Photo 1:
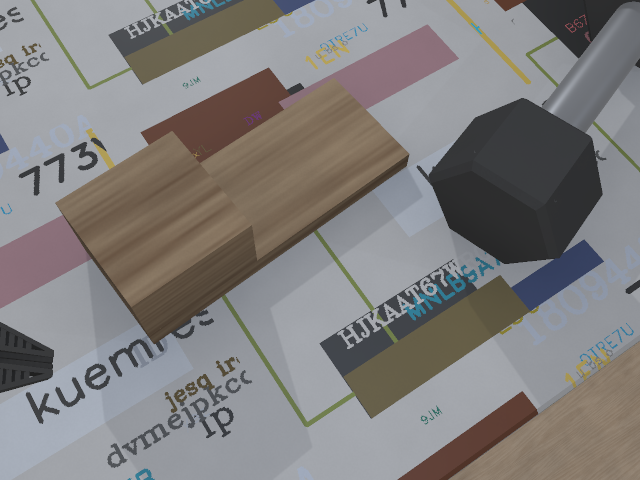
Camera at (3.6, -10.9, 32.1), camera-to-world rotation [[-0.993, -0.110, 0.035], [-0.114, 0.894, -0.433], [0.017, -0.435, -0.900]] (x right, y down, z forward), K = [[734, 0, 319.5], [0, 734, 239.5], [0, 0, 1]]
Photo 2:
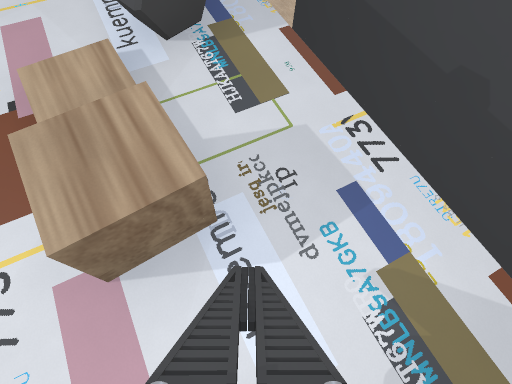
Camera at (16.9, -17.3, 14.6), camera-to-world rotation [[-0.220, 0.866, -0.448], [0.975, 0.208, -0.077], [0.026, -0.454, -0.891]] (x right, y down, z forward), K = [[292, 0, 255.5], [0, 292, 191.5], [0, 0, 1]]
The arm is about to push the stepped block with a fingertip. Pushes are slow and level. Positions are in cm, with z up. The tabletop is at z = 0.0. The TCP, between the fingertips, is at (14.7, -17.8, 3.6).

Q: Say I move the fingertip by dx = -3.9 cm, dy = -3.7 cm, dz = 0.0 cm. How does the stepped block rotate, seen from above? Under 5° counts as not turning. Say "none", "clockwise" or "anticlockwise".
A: anticlockwise
